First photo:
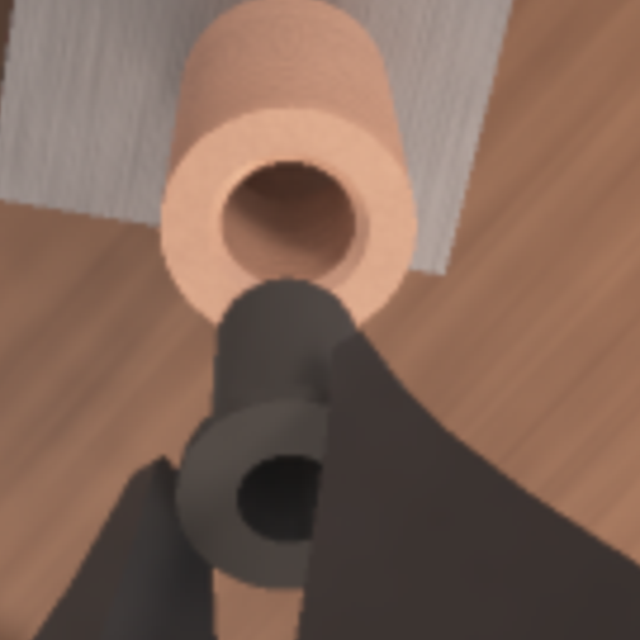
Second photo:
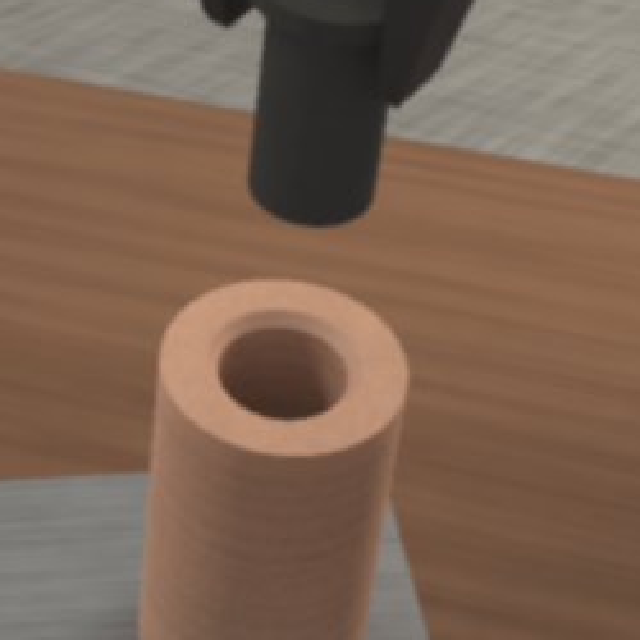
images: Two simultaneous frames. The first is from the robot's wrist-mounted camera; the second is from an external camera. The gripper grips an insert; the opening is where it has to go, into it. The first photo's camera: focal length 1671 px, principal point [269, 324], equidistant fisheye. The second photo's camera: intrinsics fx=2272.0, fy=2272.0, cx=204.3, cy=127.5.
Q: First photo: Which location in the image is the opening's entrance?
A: [288, 229]
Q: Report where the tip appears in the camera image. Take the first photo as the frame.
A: [286, 342]
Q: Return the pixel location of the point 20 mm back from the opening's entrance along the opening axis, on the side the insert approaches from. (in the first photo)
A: [290, 331]
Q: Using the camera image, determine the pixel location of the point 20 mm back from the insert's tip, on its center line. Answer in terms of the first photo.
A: [288, 481]
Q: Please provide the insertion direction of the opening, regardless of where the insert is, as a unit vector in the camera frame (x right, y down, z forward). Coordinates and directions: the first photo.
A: [0.00, -0.44, 0.90]
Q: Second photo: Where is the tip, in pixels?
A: [311, 185]
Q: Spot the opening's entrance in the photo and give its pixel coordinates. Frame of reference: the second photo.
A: [284, 363]
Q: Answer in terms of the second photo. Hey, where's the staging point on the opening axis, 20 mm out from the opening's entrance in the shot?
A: [305, 195]
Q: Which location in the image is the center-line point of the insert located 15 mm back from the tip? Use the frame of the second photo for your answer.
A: [330, 42]
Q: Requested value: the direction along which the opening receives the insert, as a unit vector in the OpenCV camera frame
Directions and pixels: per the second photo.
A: [-0.07, 0.78, 0.62]
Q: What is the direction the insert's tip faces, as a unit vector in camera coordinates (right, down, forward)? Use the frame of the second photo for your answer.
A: [-0.07, 0.78, 0.62]
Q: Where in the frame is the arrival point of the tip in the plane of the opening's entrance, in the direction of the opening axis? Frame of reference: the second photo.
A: [288, 366]
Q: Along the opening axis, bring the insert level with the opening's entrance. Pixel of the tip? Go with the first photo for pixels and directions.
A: [284, 232]
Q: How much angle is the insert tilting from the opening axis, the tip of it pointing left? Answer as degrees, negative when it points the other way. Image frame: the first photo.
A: 0
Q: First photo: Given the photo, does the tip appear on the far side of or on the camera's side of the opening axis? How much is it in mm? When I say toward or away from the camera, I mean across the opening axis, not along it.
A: 0 mm
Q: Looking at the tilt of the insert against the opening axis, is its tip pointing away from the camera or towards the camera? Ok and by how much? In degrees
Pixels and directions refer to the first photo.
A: 0°
